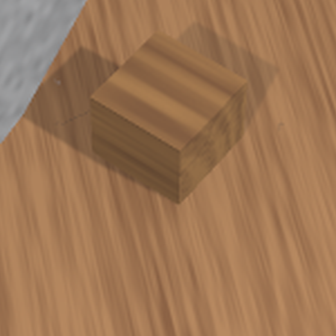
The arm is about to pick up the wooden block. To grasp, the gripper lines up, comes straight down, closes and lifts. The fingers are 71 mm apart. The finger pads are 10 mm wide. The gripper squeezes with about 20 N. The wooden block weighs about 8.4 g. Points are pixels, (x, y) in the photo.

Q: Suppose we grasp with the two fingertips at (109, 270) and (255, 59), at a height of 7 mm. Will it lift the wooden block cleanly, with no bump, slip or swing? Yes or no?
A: Yes
